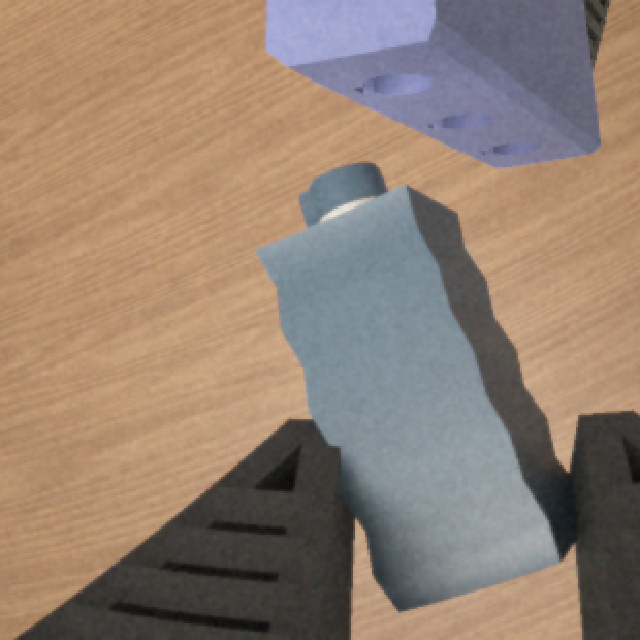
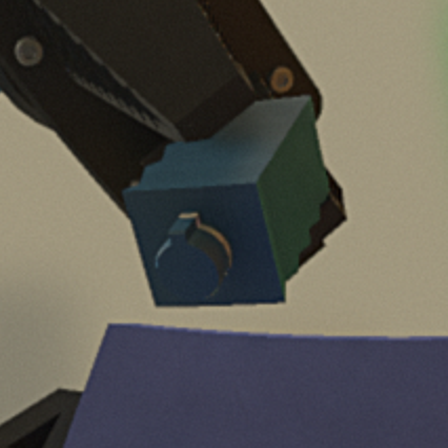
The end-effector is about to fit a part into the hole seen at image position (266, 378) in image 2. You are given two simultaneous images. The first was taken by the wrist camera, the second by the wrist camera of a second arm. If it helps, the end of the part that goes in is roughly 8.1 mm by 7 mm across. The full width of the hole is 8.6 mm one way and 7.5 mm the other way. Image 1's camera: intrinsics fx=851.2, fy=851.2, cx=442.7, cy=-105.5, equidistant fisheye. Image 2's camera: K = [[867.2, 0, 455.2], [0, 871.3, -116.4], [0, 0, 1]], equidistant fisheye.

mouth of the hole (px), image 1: [398, 84]
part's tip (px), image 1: [343, 178]
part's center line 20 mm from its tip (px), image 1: [420, 381]
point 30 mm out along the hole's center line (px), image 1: [410, 371]
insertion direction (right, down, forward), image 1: [-0.05, -0.87, 0.50]
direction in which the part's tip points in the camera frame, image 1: [-0.36, -0.74, 0.56]
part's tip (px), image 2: [187, 272]
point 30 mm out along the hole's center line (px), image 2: [308, 165]
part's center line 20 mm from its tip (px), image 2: [237, 195]
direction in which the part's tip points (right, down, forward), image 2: [-0.03, 0.06, -1.00]
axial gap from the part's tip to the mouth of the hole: 12 mm
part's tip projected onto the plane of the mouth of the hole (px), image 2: [159, 362]
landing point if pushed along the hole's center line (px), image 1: [342, 60]
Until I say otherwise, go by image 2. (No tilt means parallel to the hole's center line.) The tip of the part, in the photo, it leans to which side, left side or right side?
left
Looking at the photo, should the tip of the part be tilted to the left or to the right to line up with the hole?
To the right.
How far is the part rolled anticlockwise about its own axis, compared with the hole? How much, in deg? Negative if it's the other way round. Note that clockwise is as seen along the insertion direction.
-7
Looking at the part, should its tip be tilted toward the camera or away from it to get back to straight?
away
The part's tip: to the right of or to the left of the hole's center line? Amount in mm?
10 mm left
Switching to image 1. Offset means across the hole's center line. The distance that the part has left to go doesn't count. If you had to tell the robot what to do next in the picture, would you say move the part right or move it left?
I'd say move it right.
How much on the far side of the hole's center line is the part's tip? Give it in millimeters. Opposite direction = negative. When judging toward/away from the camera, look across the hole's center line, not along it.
-8
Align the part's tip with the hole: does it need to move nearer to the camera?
no
